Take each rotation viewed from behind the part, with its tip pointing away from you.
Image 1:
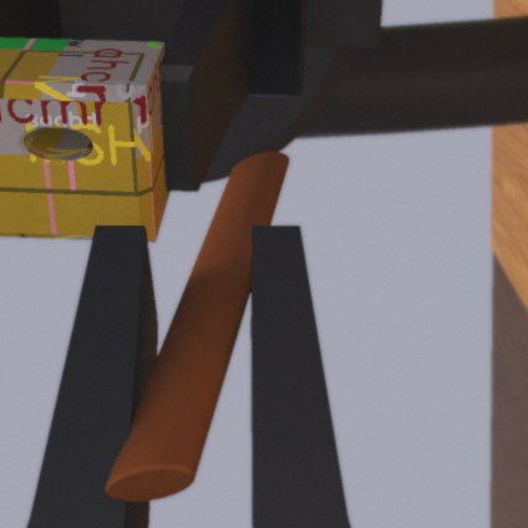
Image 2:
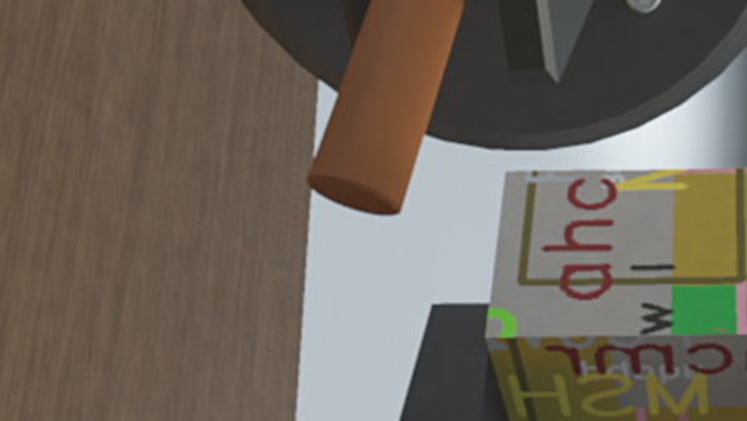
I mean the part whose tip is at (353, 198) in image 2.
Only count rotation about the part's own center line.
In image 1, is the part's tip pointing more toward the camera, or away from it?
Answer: Away
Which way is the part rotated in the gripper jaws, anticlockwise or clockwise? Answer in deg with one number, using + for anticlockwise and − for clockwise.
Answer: 24.1
